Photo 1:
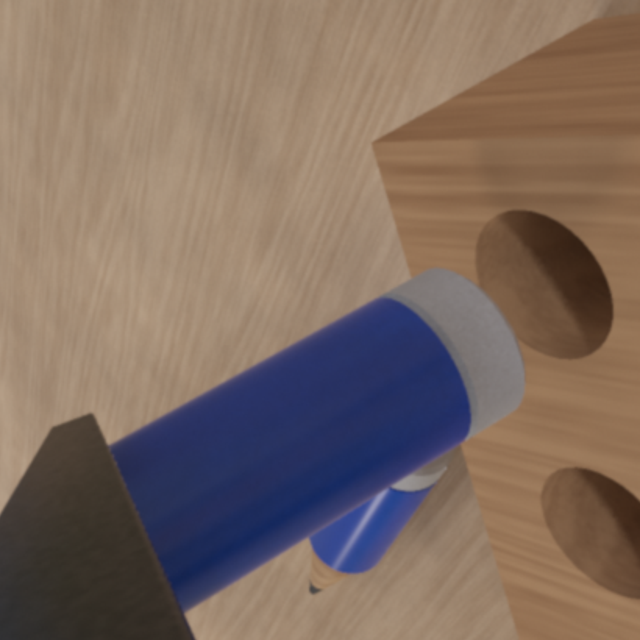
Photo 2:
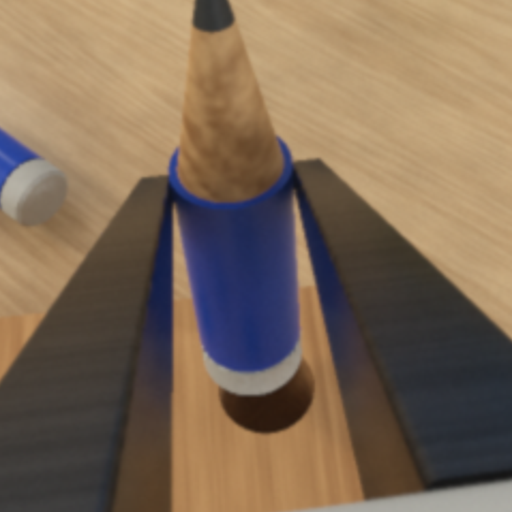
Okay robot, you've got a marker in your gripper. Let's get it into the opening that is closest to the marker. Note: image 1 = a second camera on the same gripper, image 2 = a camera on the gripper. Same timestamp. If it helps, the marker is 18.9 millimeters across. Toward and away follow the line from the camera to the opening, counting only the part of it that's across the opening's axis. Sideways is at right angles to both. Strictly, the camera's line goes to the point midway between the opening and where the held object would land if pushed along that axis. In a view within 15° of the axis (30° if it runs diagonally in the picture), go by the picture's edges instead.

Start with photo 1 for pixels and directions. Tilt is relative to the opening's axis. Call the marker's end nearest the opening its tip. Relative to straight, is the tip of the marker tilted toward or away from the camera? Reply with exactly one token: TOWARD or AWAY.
TOWARD
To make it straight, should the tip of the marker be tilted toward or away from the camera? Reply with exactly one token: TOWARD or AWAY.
AWAY
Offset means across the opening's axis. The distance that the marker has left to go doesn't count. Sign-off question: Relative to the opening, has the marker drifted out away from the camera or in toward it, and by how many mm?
Out away from the camera, 3.3 mm
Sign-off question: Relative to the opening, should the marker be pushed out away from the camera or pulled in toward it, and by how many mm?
In toward the camera, 3.3 mm
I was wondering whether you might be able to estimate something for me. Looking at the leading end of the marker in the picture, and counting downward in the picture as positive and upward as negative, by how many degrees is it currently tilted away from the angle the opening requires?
+4.2°
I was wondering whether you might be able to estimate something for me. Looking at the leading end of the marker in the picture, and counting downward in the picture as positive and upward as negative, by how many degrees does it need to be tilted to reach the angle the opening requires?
-4.2°
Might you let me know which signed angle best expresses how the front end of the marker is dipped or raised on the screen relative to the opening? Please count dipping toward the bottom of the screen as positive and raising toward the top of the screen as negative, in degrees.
+4.2°
